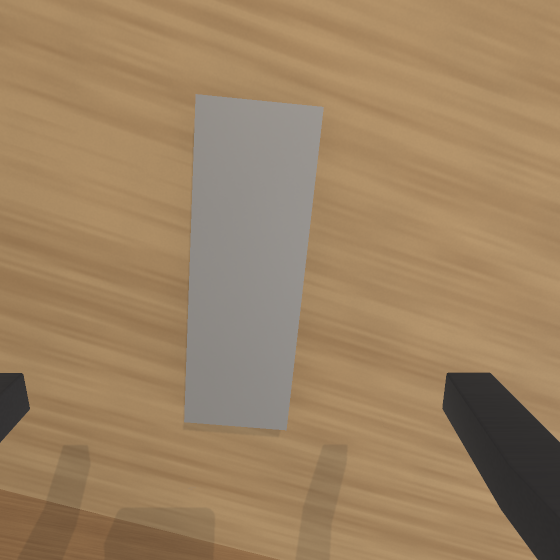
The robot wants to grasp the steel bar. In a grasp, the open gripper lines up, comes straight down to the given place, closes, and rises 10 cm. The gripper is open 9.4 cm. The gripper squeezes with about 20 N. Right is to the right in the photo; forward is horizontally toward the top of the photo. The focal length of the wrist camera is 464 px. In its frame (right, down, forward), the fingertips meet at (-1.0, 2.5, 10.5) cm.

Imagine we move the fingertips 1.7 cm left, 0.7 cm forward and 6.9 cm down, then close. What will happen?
It's held firmly, and lifts cleanly.

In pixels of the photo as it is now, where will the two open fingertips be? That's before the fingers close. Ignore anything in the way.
(75, 271) and (335, 271)

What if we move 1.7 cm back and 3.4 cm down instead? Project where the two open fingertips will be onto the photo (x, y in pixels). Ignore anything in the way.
(94, 379) and (400, 379)

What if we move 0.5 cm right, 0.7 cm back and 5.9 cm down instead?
(131, 318) and (399, 318)

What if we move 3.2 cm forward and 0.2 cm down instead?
(4, 250) and (458, 249)

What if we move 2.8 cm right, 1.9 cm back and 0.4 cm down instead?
(160, 451) and (542, 451)
